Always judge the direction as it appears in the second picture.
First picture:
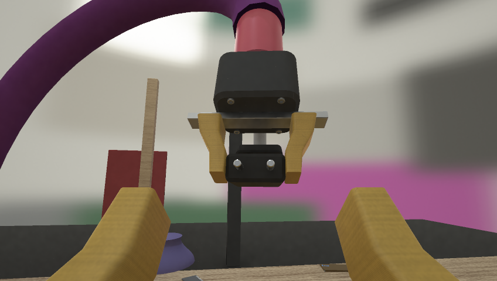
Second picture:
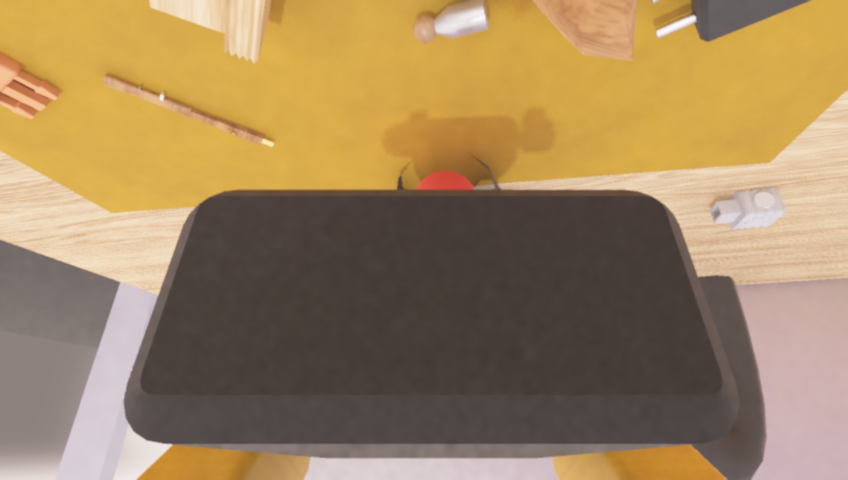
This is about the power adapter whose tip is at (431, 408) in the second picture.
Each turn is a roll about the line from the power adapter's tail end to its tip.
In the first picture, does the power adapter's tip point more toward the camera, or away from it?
toward
